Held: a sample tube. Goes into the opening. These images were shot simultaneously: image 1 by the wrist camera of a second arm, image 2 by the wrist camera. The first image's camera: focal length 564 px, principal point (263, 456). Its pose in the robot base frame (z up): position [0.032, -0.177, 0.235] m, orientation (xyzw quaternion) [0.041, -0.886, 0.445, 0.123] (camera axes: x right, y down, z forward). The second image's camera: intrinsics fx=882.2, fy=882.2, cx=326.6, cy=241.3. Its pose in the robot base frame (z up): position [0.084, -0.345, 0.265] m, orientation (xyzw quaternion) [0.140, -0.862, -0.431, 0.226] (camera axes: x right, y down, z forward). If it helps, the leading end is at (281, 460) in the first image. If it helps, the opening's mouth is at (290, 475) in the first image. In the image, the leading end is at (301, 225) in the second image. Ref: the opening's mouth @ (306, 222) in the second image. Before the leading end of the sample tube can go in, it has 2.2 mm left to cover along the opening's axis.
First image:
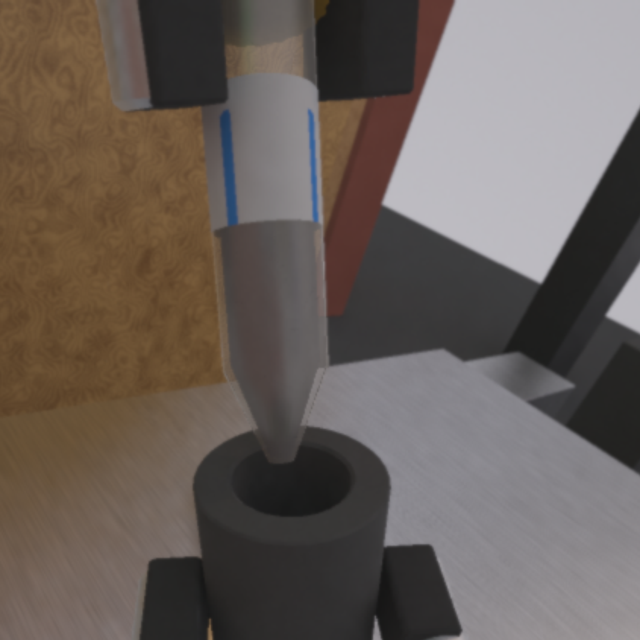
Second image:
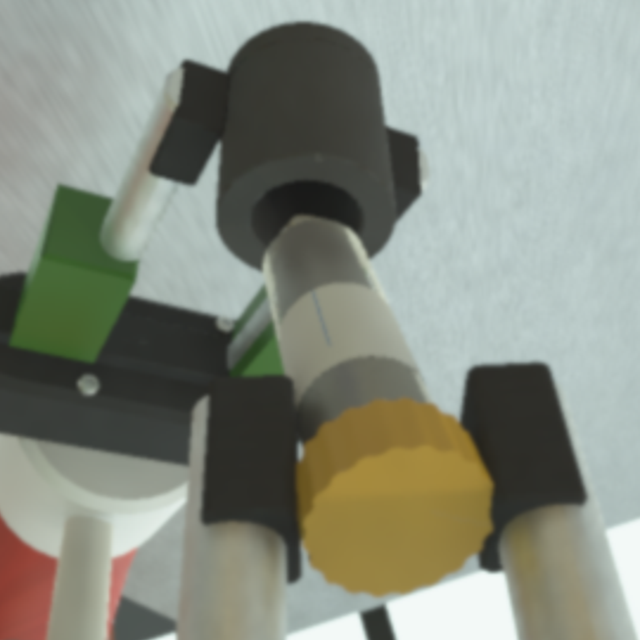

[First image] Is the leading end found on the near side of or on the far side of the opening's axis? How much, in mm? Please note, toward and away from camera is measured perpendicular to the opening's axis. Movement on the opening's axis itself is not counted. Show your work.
The first image: leading end at (281, 460), opening at (290, 475)
The second image: leading end at (301, 225), opening at (306, 222)
Let g be the gap along the axis, d the offset away from the first image's camera, and s the offset to the right in the first image
s ≈ -1.5 mm
In the first image it looks 2.3 mm out along the axis: 0.8 g + 0.59 d + 0.01 s = 2.3
In the second image it looks 0.5 mm out along the axis: 0.72 g - 0.61 d + 0.34 s = 0.5
Solving: g = 2.2 mm, d = 0.9 mm
Final answer: far side, 0.9 mm
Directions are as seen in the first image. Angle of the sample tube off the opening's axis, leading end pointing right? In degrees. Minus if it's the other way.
3
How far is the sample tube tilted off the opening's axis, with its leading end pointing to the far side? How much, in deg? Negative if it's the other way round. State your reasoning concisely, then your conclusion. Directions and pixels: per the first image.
If it were straight, the sample tube would be seen about 55° from end-on
It's seen about 76° from end-on
Its tail end leans 76 - 55 = 21° to the far side, so its leading end points to the near side
Final answer: -21
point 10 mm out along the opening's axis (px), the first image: (290, 419)
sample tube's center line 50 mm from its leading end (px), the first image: (258, 99)
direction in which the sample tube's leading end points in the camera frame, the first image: [0.07, 0.97, 0.23]
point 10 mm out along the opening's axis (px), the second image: (307, 267)
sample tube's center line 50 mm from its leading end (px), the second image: (363, 412)
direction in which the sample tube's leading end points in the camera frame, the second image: [-0.17, -0.45, 0.88]
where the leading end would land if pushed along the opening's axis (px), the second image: (301, 216)
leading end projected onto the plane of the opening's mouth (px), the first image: (281, 471)
